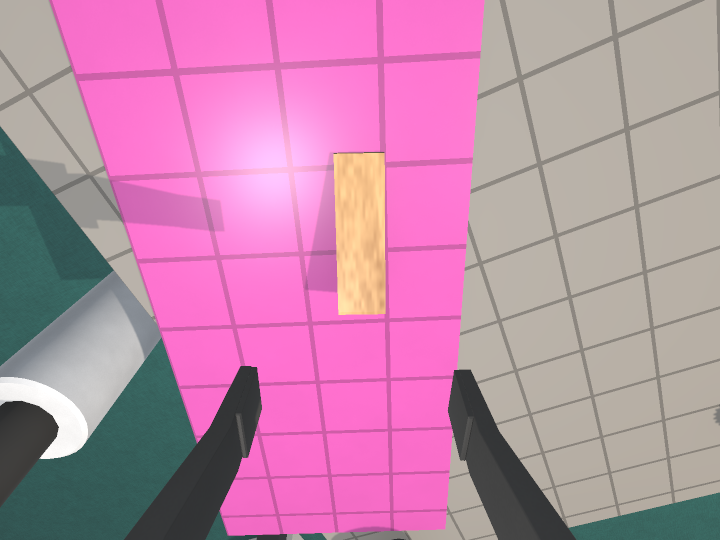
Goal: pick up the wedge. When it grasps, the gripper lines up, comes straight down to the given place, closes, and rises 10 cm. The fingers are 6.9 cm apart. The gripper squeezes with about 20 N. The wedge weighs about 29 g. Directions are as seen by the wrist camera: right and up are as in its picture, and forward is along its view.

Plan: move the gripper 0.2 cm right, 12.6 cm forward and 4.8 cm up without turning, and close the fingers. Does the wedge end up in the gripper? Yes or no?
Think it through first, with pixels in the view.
Open fingertips: [309, 261] and [412, 263]
Their height above the table: 0.7 cm
Way in: clear.
The fingers overlap it by 1.8 cm from their tips.
Width at the pads: 3.1 cm
Once gripped, the pads press on it head-on.
Weight: about 29 g
Center of mass: [360, 252], 0.9 cm horizontally from the middle of where it's gripped
The pads can hold that.
Answer: Yes

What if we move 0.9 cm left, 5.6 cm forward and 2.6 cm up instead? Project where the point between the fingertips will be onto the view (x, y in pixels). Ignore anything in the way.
[337, 304]

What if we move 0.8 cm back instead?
[355, 396]

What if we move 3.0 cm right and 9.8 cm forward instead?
[407, 341]

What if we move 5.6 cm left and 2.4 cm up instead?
[200, 324]

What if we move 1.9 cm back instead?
[354, 406]

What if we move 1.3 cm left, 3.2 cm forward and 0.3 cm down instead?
[327, 375]

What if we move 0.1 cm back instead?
[355, 389]

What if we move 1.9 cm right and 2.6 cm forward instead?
[401, 371]
